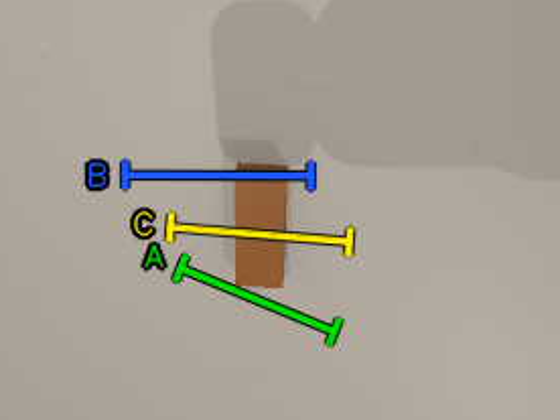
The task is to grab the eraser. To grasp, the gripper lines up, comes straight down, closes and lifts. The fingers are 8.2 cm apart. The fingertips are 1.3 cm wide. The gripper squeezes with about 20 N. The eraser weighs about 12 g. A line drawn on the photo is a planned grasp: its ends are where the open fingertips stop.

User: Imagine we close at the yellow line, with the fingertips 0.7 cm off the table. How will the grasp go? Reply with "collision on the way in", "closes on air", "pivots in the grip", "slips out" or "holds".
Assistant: holds
